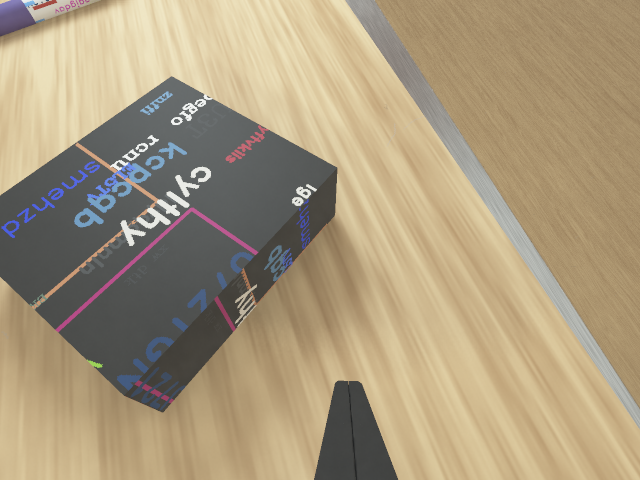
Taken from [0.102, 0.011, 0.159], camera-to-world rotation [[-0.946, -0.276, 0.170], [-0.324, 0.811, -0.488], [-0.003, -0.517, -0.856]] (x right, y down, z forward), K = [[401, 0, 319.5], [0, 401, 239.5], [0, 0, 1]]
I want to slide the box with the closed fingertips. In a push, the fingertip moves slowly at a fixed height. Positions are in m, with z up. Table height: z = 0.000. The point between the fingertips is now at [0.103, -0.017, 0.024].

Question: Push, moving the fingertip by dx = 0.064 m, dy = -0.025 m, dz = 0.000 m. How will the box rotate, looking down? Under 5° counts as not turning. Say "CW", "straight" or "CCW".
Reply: straight

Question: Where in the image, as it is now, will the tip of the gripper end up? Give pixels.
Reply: [206, 263]

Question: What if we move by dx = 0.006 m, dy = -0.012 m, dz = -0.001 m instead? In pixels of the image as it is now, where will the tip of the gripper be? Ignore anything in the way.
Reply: [341, 345]

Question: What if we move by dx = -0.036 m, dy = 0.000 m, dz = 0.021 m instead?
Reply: [483, 414]

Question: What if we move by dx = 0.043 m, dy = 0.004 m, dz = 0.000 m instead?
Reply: [223, 354]
